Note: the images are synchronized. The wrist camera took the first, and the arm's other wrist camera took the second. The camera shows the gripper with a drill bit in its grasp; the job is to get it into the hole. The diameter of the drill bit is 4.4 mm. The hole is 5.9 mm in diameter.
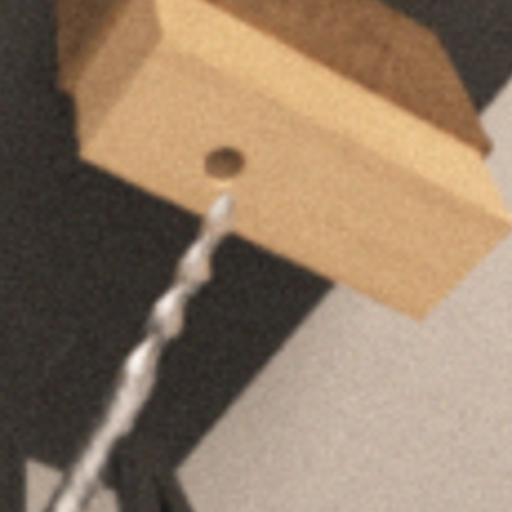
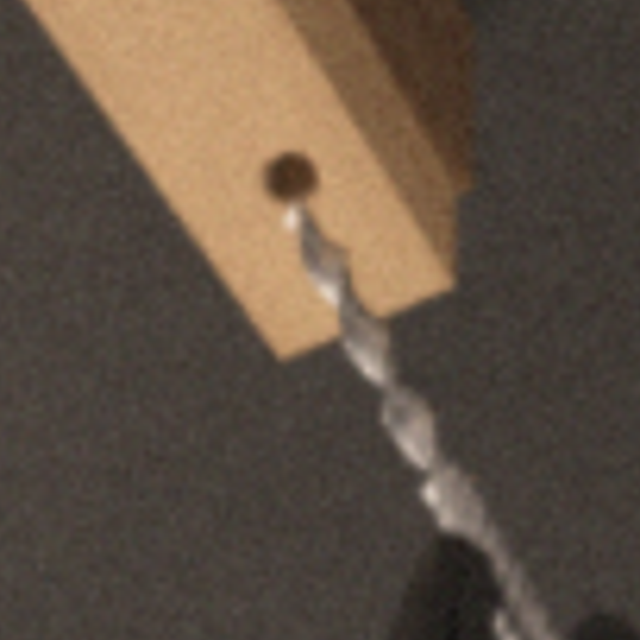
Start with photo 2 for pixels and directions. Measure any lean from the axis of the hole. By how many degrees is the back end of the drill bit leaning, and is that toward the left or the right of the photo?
24.2°, toward the right.
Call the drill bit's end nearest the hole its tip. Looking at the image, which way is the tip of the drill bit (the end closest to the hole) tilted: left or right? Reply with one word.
left
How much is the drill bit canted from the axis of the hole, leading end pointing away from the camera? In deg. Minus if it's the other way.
-5.6
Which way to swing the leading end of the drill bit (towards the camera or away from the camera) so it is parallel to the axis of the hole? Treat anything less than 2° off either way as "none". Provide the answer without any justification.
Away
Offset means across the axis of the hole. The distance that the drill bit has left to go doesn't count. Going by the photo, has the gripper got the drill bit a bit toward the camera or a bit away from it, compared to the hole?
A bit toward the camera, 1 mm.
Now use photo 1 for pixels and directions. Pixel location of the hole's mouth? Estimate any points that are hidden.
(224, 166)
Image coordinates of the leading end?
(228, 205)
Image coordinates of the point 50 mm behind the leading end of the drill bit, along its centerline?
(99, 446)
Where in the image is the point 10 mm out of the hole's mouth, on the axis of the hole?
(233, 204)
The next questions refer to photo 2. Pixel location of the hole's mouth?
(292, 179)
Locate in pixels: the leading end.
(298, 208)
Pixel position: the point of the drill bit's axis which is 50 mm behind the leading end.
(498, 577)
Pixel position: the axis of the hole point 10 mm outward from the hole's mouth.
(286, 233)
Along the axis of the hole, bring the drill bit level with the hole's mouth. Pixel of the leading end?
(302, 168)
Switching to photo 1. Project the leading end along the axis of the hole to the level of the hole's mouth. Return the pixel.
(222, 176)
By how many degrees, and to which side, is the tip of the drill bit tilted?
24.8° to the right
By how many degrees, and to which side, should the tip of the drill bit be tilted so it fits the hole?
24.8° to the left
